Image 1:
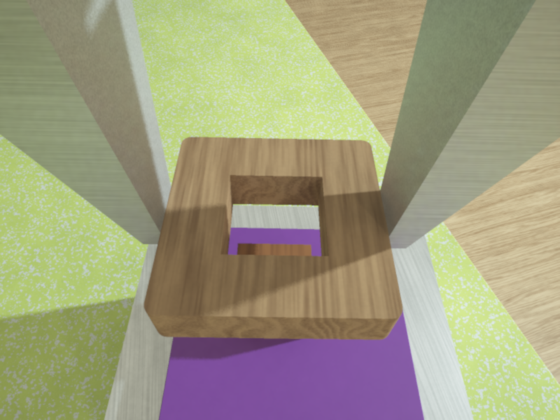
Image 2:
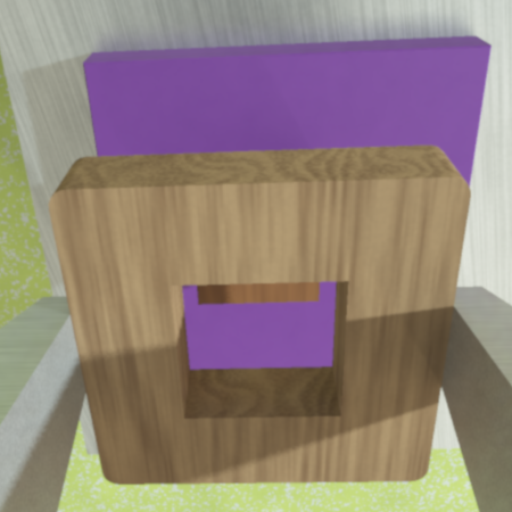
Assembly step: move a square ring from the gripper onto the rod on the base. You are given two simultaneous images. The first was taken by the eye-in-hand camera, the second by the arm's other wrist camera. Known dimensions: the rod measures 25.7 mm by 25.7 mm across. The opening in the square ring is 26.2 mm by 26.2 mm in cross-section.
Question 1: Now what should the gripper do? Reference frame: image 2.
It's lined up and straight, so guide it straight on.

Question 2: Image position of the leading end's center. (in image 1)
[275, 240]

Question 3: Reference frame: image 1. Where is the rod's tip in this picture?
[273, 276]

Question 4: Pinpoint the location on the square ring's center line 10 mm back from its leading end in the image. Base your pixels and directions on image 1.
[275, 219]

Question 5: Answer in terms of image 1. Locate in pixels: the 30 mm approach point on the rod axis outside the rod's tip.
[275, 223]

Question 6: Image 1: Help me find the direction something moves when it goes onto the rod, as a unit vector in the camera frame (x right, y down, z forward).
[-0.03, 0.62, 0.79]

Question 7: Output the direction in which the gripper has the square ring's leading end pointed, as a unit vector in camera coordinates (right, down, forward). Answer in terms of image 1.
[-0.02, 0.62, 0.79]

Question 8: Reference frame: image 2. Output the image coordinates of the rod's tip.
[257, 249]

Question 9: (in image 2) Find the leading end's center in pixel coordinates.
[259, 308]

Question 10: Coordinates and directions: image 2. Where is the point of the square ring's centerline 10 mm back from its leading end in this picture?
[260, 342]

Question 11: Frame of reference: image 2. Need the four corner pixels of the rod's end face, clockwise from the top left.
[189, 193], [322, 188], [319, 301], [198, 304]

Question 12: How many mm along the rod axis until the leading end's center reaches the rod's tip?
21.5 mm

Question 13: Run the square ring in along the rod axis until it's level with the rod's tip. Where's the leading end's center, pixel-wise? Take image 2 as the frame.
[257, 249]

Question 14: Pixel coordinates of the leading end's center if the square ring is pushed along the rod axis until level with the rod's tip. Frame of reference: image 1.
[273, 276]

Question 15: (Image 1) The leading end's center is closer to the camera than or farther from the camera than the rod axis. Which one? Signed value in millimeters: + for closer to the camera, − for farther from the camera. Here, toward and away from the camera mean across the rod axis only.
0.0
